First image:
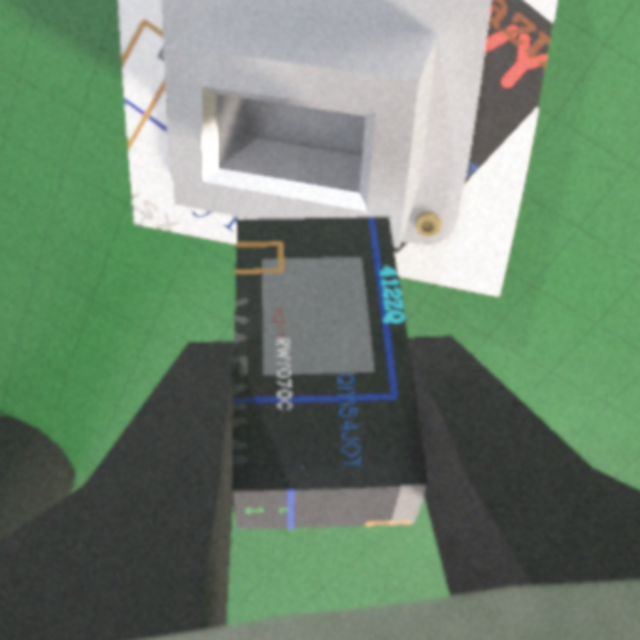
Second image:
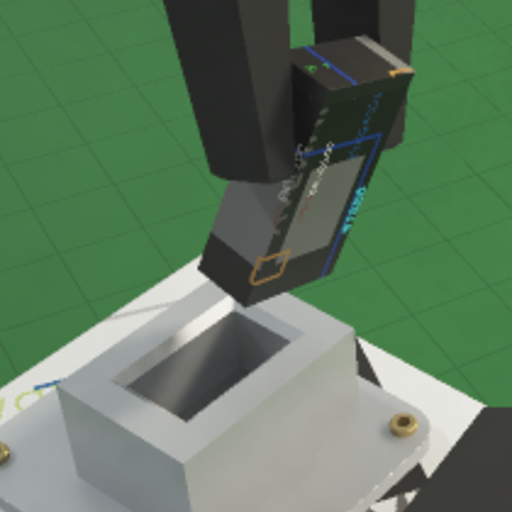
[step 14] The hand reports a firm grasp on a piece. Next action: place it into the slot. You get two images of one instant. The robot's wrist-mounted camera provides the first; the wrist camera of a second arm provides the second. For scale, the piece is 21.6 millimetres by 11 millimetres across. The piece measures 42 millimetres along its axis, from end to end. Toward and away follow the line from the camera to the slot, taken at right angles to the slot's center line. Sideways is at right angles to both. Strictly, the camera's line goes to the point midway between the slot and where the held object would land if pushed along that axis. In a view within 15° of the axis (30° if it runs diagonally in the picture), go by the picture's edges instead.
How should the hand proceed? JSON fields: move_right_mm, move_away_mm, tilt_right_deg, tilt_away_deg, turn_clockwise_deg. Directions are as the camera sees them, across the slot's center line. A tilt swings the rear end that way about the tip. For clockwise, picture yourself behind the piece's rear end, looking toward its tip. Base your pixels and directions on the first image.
{"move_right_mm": -10.8, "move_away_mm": -2.1, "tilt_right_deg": -22, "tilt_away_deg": -5, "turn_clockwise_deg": 0}
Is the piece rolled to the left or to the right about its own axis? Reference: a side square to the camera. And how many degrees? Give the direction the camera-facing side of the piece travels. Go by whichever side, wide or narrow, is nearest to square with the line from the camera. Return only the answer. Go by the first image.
4 degrees right
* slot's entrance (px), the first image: (284, 148)
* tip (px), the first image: (312, 243)
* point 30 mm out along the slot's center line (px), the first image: (218, 250)
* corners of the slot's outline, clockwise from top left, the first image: (212, 97), (363, 120), (356, 199), (213, 173)
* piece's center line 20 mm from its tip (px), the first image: (319, 356)
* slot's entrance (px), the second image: (209, 355)
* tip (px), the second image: (266, 272)
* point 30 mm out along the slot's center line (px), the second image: (188, 217)
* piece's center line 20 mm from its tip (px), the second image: (303, 175)
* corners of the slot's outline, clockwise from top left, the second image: (124, 378), (232, 302), (290, 334), (185, 414)
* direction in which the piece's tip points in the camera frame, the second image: [-0.42, 0.79, 0.44]
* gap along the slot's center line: 16 mm
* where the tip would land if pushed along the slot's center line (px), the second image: (273, 341)
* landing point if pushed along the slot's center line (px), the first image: (337, 190)
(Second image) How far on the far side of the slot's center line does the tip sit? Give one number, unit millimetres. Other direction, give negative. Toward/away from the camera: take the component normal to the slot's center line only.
1
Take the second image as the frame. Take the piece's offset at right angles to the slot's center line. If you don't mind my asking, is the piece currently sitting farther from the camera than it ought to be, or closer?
farther
